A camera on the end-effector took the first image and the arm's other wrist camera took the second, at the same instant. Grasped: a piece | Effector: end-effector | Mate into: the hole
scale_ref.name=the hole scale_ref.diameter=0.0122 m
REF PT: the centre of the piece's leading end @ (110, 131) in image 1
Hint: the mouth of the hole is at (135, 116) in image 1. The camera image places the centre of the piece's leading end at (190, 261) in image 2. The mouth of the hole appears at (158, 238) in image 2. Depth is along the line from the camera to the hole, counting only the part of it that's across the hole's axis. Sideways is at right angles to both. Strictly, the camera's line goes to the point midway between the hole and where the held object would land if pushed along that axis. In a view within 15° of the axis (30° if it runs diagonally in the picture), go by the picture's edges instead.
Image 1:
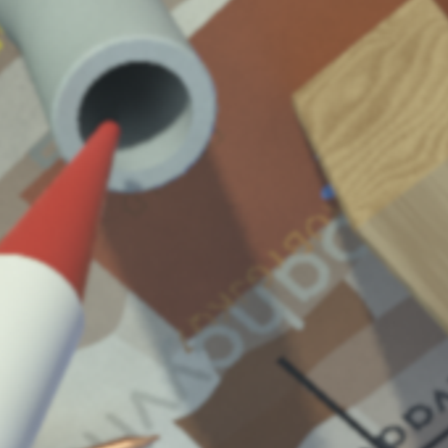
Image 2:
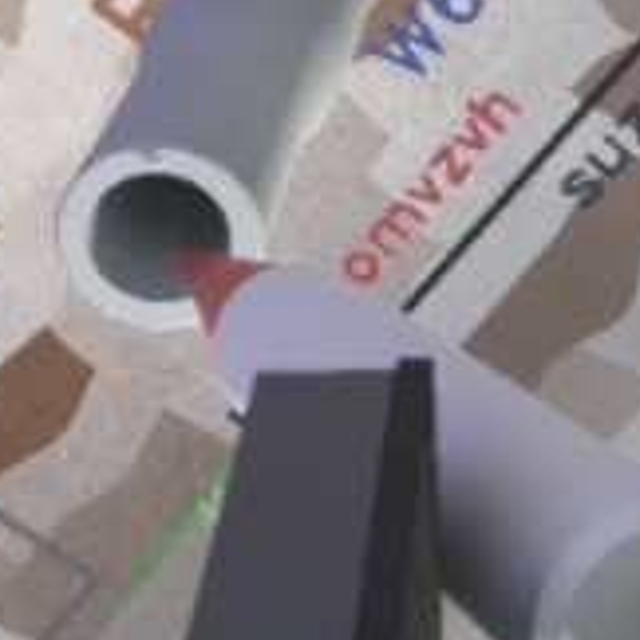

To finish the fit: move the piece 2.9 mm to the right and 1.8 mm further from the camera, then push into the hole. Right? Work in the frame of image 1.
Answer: No. Tilt the piece's back end 26° to the right, pivoting on its leading end. Then make that move, and guide it straight in.
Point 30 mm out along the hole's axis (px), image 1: (196, 238)
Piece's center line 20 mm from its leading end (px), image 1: (55, 240)
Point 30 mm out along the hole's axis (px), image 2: (82, 399)
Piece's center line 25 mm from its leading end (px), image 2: (271, 323)
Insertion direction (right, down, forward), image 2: [-0.10, -0.32, 0.94]
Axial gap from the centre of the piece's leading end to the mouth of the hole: 4.7 mm
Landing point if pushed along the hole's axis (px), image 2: (200, 239)
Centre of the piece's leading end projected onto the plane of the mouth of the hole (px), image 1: (102, 114)
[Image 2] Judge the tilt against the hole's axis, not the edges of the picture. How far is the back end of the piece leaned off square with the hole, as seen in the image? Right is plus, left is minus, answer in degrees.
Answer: 16°
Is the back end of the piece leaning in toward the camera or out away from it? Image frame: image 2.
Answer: toward
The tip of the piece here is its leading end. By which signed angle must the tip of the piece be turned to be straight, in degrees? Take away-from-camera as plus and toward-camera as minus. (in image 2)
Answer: -20°
